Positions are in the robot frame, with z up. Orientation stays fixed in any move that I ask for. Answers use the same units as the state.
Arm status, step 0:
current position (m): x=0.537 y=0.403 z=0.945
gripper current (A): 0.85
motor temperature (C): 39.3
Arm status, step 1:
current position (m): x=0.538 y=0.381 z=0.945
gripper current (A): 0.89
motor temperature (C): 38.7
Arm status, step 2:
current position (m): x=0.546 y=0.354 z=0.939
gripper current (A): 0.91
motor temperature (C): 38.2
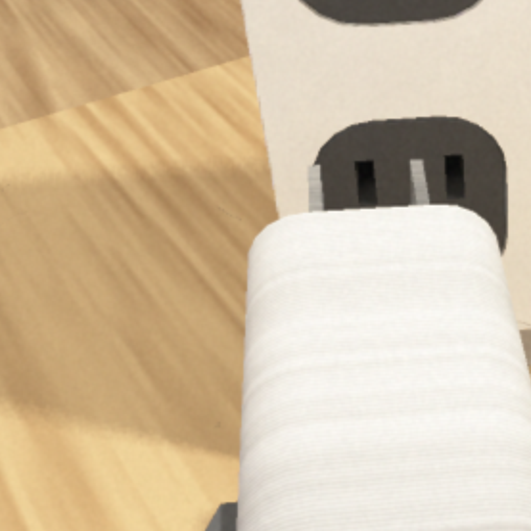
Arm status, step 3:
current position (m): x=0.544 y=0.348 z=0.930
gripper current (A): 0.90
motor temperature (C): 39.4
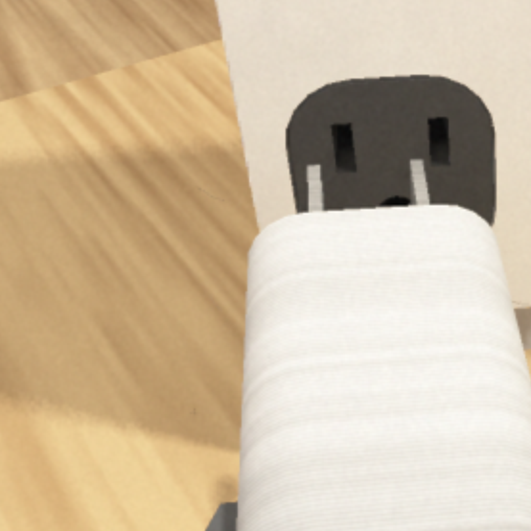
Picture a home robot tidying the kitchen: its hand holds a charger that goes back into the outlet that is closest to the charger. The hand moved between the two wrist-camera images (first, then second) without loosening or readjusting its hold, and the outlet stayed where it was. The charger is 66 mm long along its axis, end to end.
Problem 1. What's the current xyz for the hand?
x=0.544 y=0.348 z=0.930
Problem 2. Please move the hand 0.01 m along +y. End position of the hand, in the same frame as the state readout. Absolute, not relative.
x=0.544 y=0.358 z=0.930
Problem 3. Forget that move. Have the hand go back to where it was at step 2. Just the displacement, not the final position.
x=0.002 y=0.006 z=0.009
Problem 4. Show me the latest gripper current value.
0.90 A
